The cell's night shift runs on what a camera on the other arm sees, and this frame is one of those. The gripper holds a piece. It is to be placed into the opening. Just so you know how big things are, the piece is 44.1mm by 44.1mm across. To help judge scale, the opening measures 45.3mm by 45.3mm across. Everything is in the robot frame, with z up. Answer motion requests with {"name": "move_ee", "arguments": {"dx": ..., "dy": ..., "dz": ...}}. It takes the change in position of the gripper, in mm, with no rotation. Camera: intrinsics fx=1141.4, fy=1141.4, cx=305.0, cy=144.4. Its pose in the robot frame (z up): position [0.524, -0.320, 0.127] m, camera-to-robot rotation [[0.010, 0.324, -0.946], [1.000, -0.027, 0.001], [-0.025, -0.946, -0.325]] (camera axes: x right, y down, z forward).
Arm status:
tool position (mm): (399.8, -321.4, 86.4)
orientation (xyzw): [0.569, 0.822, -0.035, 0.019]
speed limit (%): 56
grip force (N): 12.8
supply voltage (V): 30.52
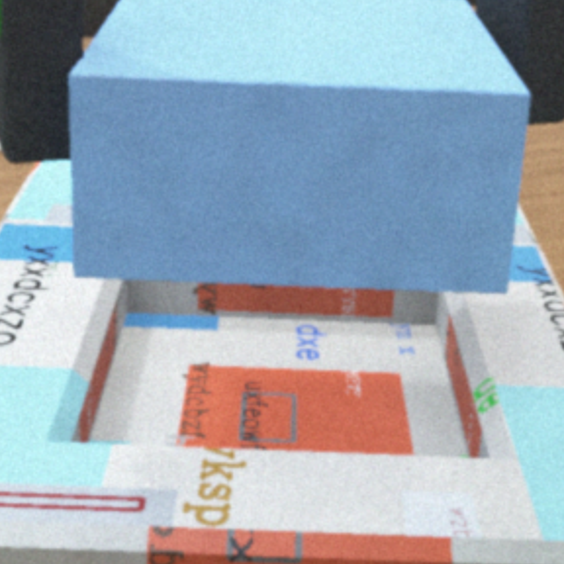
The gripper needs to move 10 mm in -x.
{"name": "move_ee", "arguments": {"dx": -10.0, "dy": 0.0, "dz": 0.0}}
